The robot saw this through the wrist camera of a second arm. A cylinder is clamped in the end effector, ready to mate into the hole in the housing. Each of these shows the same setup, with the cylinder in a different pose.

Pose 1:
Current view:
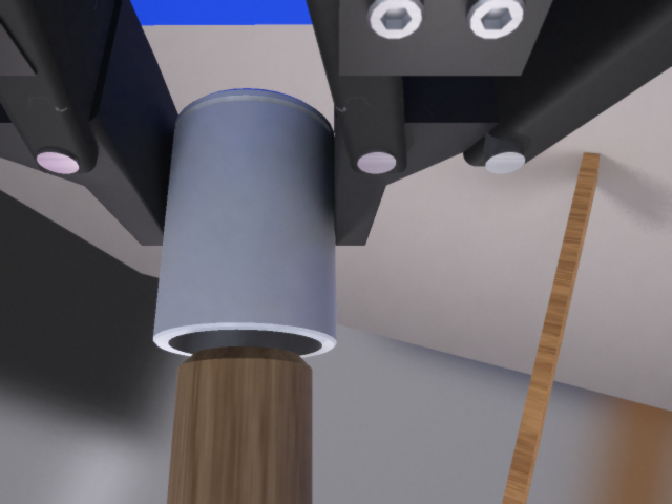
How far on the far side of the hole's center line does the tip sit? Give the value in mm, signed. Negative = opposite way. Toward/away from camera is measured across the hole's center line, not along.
0.0
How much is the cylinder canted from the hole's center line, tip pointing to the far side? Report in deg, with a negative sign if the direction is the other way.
0
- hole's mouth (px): (246, 346)
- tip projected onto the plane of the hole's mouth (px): (247, 346)
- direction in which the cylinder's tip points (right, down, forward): [-0.02, -0.94, 0.35]
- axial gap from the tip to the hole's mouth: 1.6 mm

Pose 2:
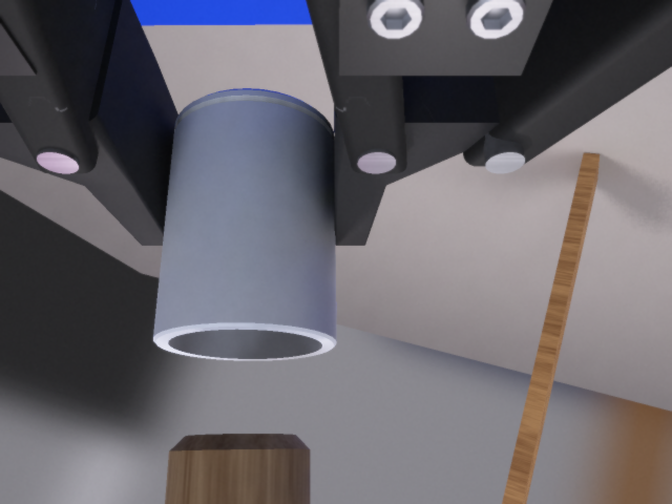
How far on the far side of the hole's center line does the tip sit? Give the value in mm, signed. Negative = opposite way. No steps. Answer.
0.1
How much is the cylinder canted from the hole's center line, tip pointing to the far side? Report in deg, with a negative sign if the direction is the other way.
-1
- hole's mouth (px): (246, 346)
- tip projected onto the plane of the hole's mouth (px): (245, 346)
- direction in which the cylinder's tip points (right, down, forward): [-0.02, -0.94, 0.34]
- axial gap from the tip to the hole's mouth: 13.0 mm

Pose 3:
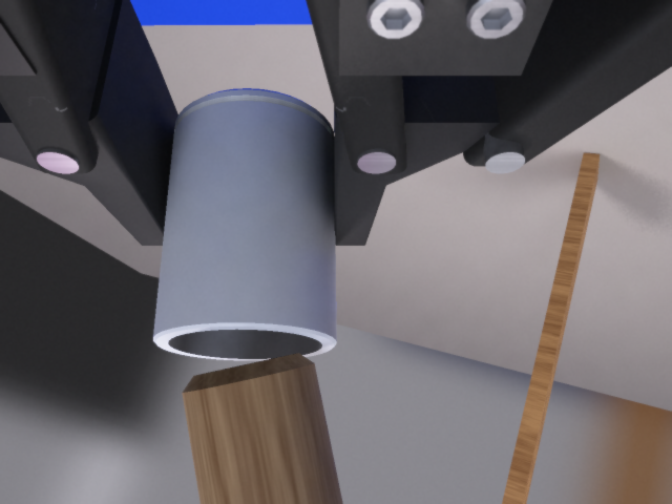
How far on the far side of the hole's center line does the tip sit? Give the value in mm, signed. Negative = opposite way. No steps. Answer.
-0.3
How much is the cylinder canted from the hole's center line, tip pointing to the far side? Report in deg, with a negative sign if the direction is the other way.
-9
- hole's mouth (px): (246, 346)
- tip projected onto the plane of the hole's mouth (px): (247, 345)
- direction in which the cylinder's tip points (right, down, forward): [-0.21, -0.97, 0.16]
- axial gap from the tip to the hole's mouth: 2.8 mm

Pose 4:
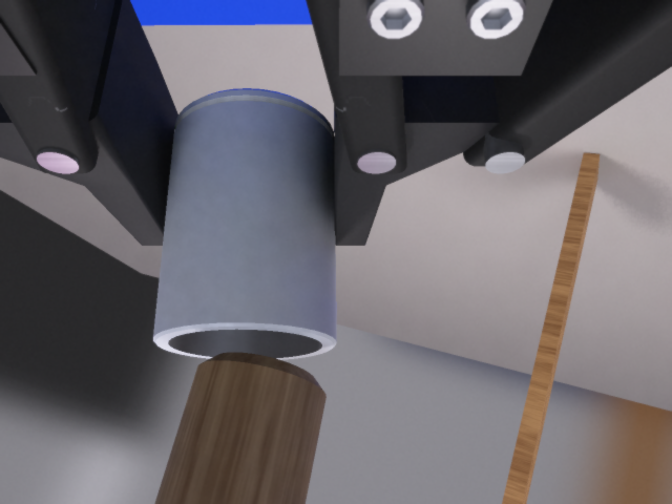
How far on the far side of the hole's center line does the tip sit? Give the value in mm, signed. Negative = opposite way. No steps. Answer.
1.0
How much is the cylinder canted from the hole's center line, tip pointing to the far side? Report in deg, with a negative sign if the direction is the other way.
7
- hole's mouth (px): (246, 346)
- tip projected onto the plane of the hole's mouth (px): (265, 347)
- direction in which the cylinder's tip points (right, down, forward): [0.19, -0.86, 0.47]
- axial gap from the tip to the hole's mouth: 3.6 mm

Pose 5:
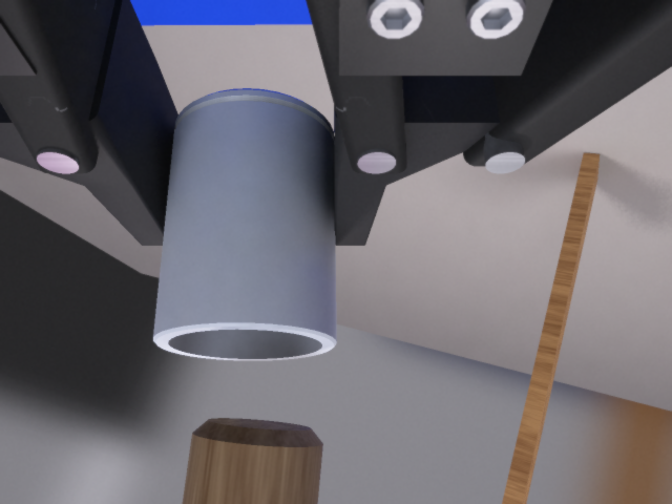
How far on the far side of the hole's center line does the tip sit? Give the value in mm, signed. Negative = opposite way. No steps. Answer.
4.4
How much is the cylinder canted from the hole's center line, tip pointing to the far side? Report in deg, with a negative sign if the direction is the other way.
-8
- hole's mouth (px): (246, 346)
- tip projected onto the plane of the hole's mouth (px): (262, 351)
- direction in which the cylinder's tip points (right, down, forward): [0.09, -0.97, 0.22]
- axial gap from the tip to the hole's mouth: 11.1 mm
